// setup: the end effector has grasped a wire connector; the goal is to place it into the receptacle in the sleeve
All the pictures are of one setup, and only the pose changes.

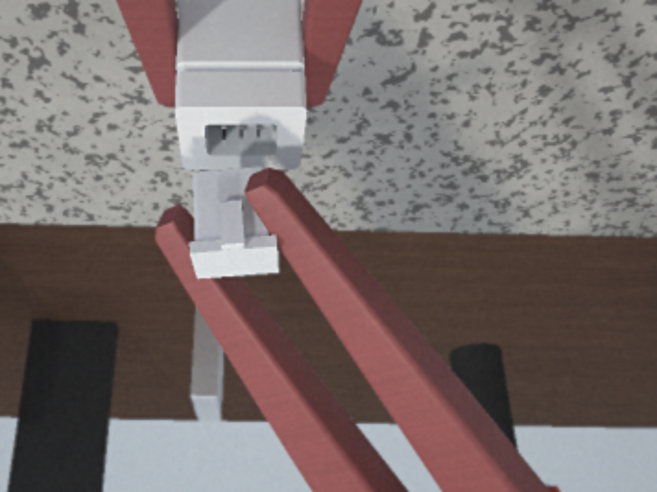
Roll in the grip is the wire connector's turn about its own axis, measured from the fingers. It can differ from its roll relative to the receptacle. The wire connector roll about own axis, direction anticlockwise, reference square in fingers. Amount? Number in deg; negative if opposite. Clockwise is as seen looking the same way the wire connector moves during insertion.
-31

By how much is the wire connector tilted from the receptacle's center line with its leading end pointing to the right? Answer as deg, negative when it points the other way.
-3

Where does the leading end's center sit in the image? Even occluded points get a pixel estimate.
(230, 182)

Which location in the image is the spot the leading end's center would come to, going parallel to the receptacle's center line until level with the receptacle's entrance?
(230, 142)

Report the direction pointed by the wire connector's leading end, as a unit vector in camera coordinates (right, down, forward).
[-0.07, -0.92, 0.38]

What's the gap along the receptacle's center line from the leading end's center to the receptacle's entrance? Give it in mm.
8 mm

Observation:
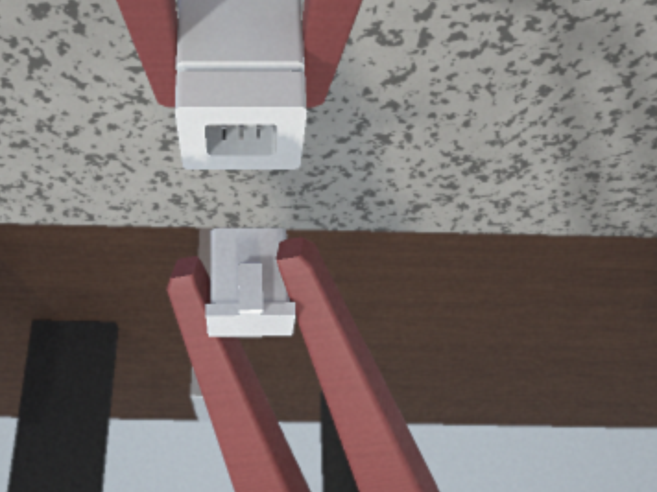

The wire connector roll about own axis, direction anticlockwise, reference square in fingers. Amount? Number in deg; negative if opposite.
-21

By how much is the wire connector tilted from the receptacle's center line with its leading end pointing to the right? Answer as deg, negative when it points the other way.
0

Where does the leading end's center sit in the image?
(248, 239)

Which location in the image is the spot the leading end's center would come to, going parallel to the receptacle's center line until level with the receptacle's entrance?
(247, 145)

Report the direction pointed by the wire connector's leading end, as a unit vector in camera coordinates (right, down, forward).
[-0.03, -0.93, 0.37]

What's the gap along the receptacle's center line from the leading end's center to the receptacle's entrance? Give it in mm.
18 mm

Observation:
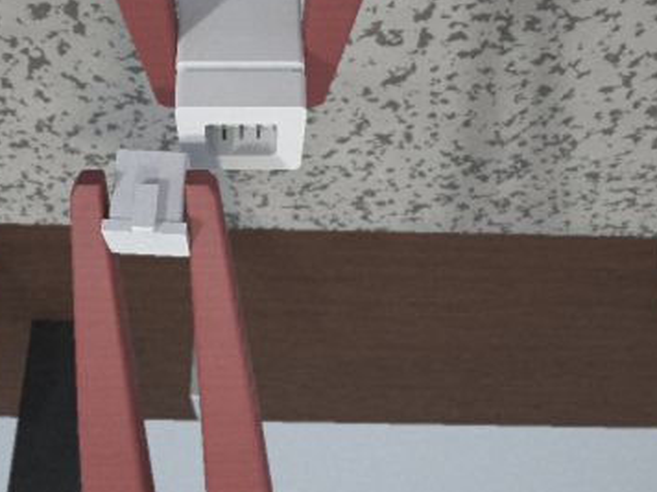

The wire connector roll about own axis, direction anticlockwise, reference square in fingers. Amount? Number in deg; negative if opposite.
0

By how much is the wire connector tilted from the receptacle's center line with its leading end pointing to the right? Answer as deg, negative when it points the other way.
3

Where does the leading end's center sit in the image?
(155, 162)

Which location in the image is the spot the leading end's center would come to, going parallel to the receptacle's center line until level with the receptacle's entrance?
(156, 147)

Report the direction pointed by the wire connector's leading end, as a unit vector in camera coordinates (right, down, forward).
[0.05, -0.95, 0.30]

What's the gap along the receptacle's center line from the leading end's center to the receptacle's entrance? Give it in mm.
3 mm

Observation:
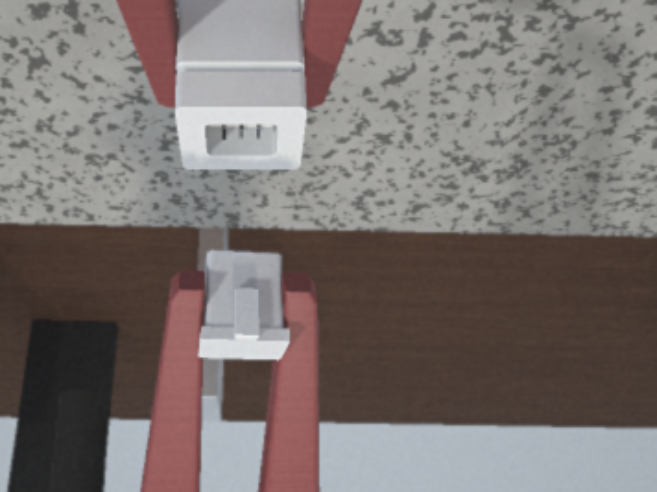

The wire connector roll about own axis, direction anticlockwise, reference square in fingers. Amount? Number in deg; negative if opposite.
-3

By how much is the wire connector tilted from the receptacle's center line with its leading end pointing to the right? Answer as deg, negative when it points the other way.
0

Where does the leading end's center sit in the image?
(241, 262)

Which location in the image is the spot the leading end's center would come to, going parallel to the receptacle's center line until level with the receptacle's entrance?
(240, 152)

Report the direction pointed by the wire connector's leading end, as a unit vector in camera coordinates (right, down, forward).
[-0.02, -0.93, 0.37]

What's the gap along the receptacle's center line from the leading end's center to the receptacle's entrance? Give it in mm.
22 mm

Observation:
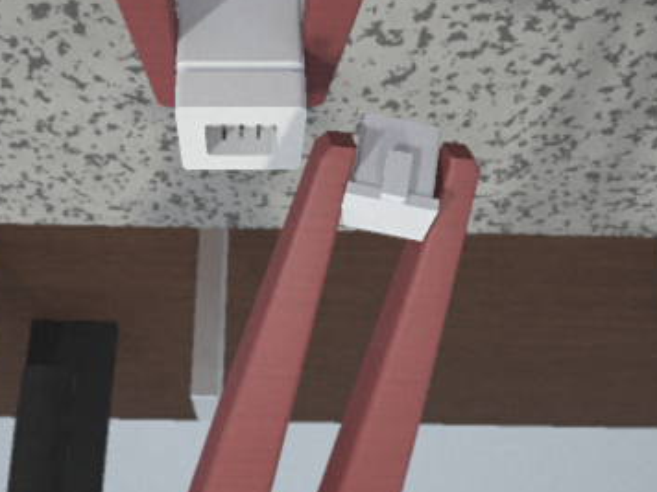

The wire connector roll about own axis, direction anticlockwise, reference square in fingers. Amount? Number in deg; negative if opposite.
8

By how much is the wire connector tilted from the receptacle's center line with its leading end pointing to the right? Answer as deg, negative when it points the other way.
12

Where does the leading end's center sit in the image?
(398, 135)

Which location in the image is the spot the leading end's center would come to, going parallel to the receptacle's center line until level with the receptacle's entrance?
(394, 104)

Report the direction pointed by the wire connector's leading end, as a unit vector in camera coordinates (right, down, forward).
[0.20, -0.91, 0.37]

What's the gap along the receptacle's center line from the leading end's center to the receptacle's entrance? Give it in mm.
6 mm

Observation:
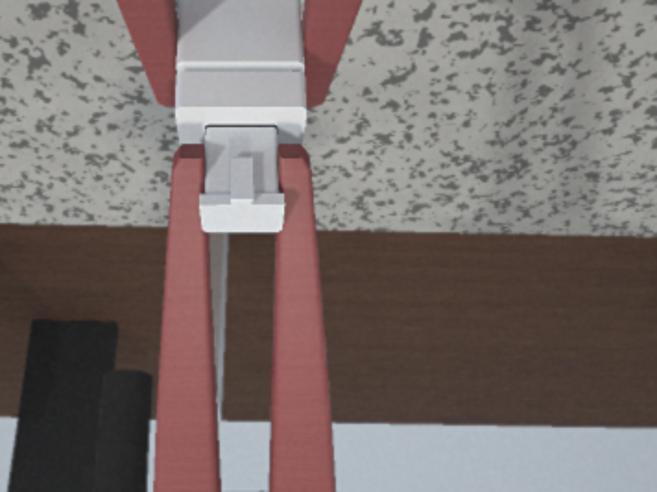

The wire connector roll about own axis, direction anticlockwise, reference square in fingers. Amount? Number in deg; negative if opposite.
0

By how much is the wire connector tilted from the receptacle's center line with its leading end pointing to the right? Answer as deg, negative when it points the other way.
0

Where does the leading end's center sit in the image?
(241, 141)

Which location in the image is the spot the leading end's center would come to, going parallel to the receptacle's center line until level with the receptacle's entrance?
(241, 140)

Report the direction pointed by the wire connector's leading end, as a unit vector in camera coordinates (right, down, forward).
[-0.02, -0.93, 0.37]

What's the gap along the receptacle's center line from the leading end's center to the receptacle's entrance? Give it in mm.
0 mm

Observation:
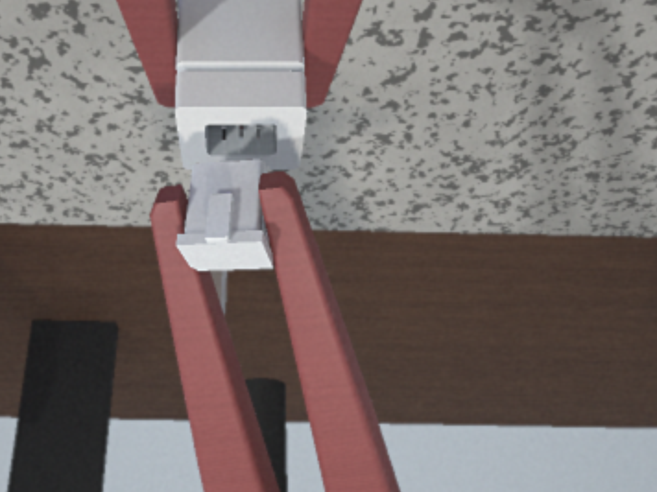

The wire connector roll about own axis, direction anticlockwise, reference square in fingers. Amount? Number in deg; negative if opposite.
0

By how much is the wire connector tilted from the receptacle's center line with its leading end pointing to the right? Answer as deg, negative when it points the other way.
5

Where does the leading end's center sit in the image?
(233, 174)

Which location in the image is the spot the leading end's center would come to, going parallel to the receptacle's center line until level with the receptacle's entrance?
(233, 135)

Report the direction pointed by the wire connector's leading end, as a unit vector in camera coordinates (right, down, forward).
[0.06, -0.93, 0.37]

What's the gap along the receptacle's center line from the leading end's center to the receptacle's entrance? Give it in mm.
8 mm

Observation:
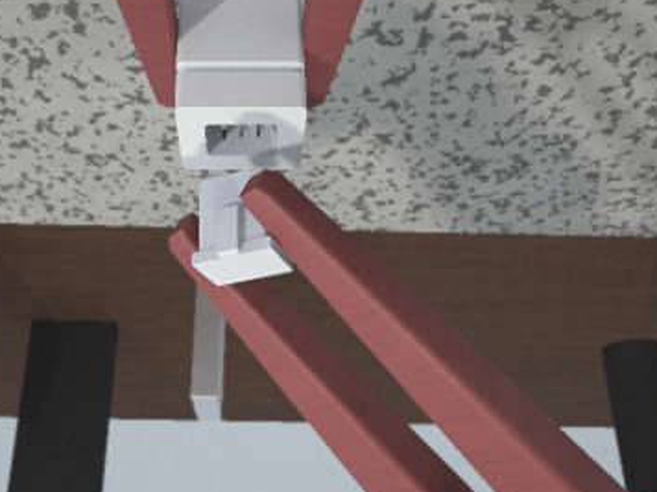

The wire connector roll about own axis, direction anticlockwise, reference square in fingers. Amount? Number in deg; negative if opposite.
-22

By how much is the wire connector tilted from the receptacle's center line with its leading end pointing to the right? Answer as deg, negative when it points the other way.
0

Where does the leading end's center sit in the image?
(241, 185)

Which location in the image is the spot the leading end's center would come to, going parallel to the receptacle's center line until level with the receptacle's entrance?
(241, 140)

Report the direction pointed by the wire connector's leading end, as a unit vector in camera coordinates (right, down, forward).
[-0.02, -0.93, 0.37]

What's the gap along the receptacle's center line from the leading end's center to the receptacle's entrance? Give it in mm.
9 mm
